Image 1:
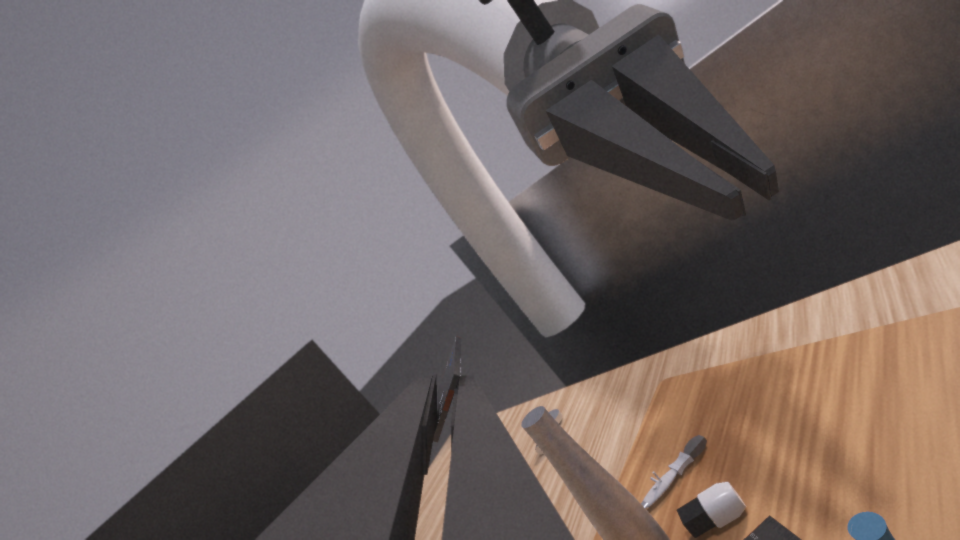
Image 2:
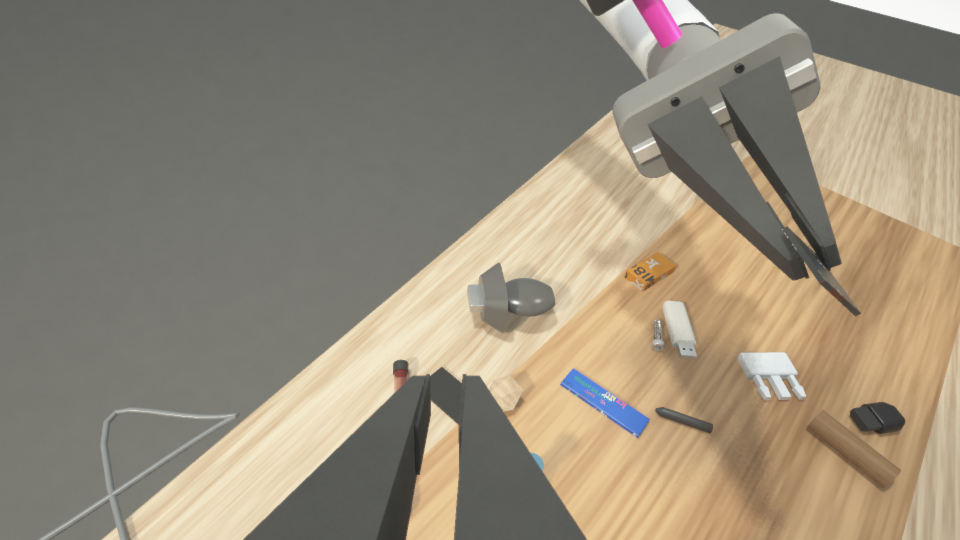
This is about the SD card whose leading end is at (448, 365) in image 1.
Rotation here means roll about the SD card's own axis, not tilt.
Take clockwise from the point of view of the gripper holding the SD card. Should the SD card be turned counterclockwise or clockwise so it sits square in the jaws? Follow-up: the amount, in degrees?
counterclockwise, 18 degrees

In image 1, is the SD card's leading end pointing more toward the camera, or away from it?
away

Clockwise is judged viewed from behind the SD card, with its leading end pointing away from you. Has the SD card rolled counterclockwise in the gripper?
no

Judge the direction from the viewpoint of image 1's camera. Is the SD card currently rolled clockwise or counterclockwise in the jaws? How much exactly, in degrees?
clockwise, 18 degrees
